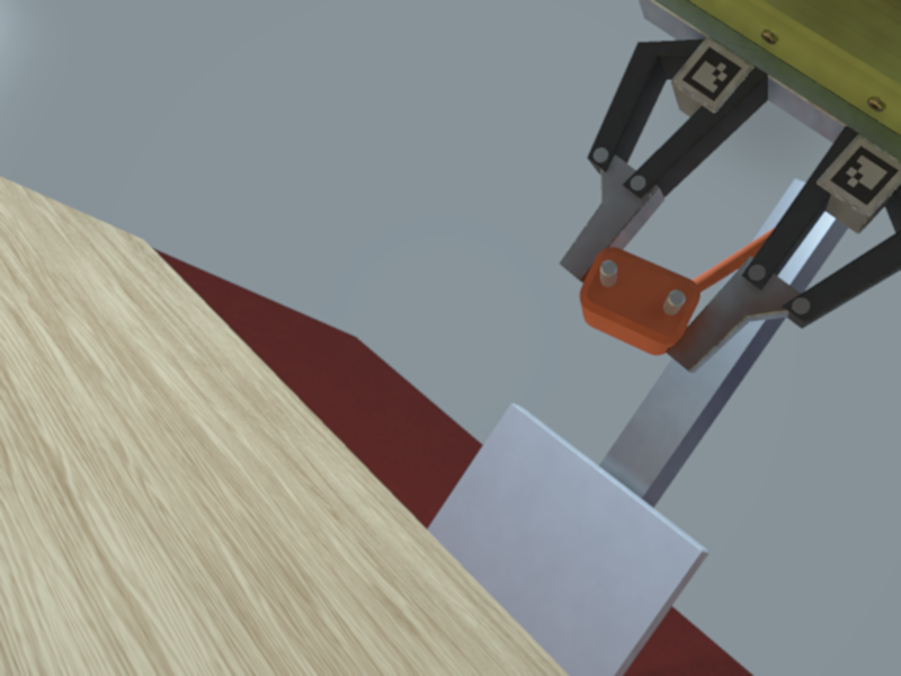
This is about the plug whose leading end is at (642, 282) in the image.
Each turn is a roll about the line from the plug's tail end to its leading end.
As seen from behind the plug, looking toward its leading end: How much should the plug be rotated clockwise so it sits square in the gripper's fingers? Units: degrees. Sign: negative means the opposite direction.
-16
